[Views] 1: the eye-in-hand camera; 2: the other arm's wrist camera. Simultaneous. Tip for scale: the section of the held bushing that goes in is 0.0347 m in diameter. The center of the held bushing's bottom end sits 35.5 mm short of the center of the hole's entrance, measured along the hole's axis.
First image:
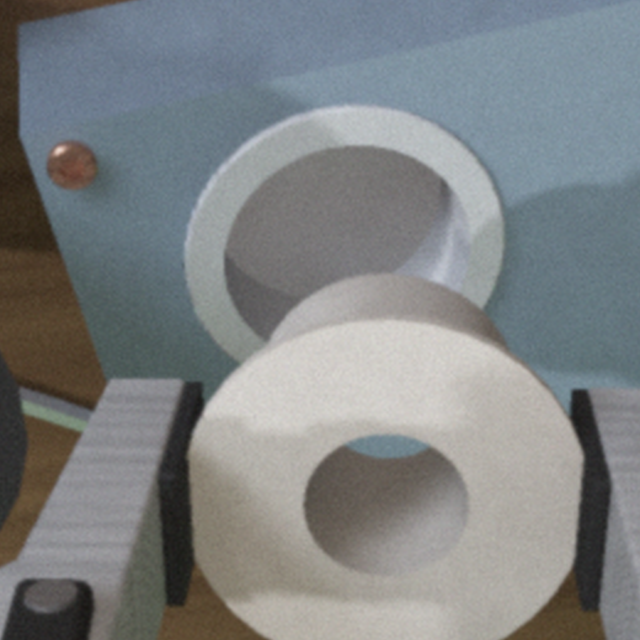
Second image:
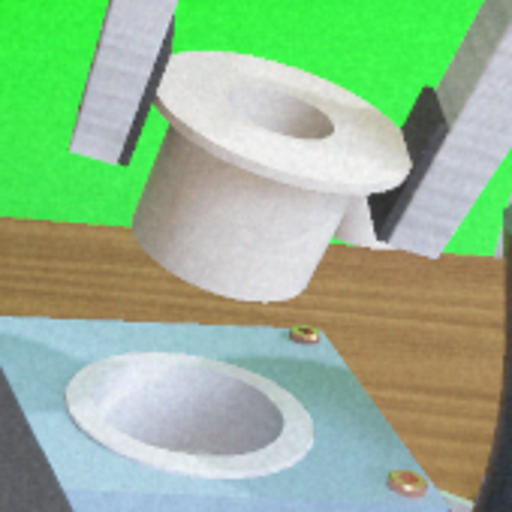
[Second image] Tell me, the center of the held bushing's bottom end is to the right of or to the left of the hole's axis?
Right
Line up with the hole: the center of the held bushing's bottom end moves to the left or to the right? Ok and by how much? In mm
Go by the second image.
Left, 1.2 mm
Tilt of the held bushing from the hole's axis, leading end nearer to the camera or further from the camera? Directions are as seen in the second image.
Further
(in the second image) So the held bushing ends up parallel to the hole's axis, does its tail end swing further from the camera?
Yes
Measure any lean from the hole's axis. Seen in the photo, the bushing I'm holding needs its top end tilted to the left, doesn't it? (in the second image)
Yes
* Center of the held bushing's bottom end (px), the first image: (388, 395)
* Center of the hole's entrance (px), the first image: (349, 259)
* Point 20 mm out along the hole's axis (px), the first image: (374, 331)
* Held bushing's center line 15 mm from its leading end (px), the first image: (387, 449)
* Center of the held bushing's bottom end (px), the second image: (219, 246)
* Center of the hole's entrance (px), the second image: (186, 406)
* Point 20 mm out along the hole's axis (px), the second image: (201, 318)
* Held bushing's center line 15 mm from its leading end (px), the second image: (249, 179)
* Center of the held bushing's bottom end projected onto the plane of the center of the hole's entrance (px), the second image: (192, 407)
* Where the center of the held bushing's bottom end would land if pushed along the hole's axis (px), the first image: (341, 260)
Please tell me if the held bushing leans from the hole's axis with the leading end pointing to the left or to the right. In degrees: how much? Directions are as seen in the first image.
Right, 9°
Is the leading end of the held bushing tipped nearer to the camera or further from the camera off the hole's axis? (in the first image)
Further
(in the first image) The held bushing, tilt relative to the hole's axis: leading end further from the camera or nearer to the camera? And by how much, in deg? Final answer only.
Further, 13°
